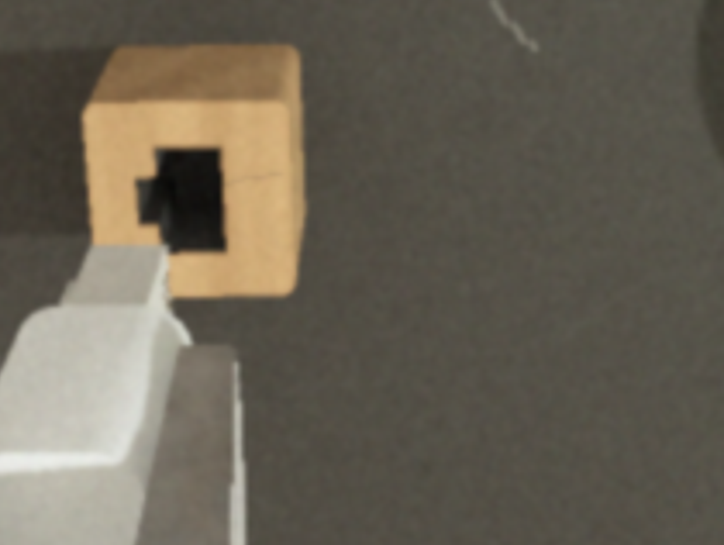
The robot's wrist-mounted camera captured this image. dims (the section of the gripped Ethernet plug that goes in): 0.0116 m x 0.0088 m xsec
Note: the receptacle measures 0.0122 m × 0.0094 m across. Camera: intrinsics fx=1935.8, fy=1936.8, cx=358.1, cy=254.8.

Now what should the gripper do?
Move the gripped Ethernet plug 2 mm right and 3 mm away from the camera. Then push it straight in.
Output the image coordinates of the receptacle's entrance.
(190, 201)
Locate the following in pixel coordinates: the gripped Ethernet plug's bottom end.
(134, 304)
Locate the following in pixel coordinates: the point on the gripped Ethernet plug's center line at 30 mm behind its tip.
(76, 472)
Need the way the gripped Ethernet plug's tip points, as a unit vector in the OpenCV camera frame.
[0.04, -0.39, 0.92]
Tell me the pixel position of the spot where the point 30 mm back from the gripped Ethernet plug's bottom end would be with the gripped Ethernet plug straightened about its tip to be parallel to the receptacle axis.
(80, 471)
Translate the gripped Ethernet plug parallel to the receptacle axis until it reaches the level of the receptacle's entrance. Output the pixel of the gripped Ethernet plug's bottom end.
(177, 170)
